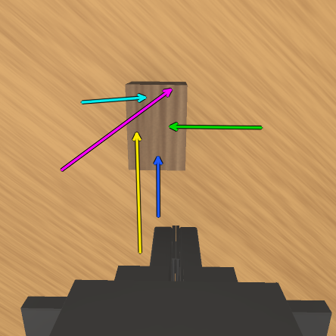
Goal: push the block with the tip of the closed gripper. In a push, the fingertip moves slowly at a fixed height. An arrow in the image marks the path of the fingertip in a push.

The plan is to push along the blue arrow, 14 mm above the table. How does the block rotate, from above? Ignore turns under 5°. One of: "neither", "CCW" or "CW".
neither
